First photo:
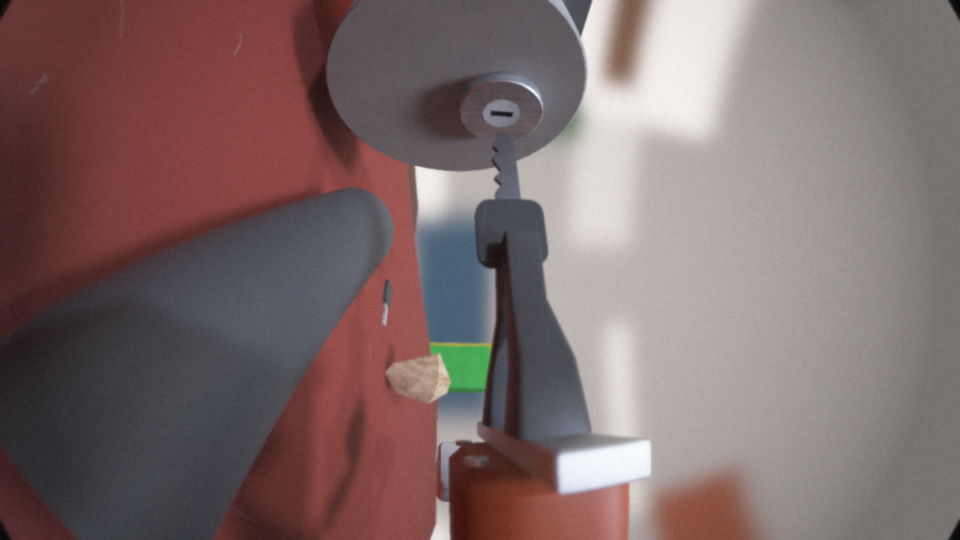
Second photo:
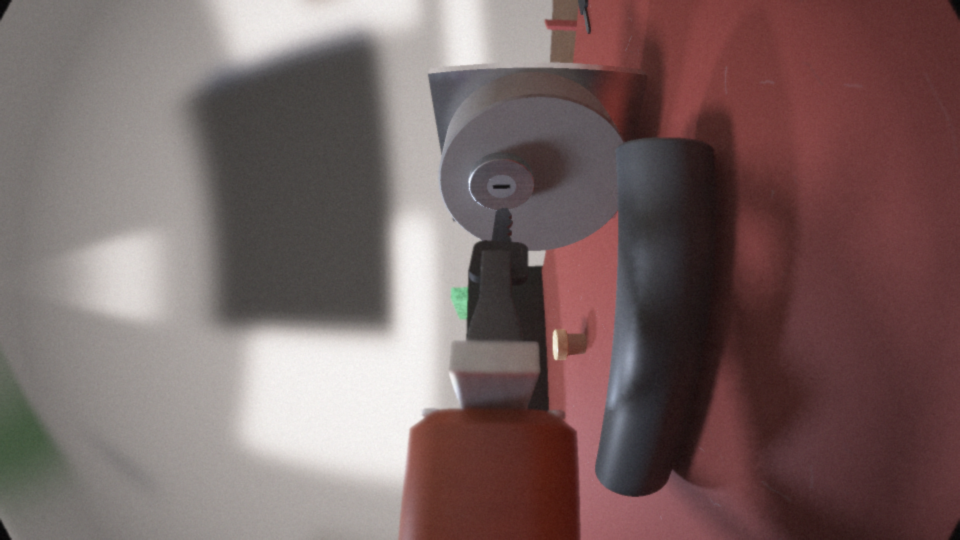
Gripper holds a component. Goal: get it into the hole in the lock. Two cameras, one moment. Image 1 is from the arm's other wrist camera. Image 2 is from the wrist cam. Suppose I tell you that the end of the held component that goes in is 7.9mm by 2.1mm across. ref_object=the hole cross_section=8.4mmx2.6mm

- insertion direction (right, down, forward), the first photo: [0.00, -0.92, 0.39]
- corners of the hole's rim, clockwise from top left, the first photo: x=490, y=110, x=513, y=112, x=512, y=117, x=490, y=115
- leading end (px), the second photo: x=505, y=209
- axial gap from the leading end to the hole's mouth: 14.1 mm

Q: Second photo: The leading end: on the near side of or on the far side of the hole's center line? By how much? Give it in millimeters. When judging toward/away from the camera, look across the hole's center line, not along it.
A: 2.6 mm to the far side

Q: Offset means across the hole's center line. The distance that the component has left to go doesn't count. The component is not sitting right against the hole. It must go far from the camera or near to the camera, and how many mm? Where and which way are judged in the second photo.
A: Near to the camera, by 2.6 mm.

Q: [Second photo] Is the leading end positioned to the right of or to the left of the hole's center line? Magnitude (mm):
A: 1.3 mm right

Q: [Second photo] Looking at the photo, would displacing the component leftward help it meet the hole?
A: Yes
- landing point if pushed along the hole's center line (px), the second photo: x=504, y=190
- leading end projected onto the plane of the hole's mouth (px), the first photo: x=499, y=108
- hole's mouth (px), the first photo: x=501, y=113
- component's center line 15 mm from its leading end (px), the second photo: x=503, y=228
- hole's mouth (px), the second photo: x=501, y=186

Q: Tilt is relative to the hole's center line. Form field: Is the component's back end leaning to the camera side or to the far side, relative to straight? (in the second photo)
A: The back end leans 10° to the camera side.
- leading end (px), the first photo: x=500, y=134
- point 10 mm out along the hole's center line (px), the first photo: x=502, y=131

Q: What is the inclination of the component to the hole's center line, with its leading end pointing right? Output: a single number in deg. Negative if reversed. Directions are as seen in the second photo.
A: 4
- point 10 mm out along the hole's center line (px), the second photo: x=501, y=199
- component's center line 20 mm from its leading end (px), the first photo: x=506, y=184

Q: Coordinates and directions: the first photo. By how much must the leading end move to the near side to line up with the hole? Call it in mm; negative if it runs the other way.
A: -2.8

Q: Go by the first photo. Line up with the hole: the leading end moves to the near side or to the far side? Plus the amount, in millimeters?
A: 2.8 mm to the far side

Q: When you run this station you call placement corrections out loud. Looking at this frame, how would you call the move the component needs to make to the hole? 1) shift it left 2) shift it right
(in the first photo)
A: 2

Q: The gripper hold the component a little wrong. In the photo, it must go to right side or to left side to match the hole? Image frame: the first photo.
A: Right side
